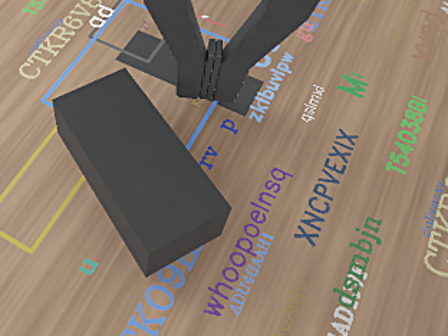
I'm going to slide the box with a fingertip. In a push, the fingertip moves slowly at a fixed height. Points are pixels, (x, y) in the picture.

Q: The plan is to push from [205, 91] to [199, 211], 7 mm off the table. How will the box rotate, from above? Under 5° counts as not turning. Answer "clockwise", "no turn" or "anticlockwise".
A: clockwise
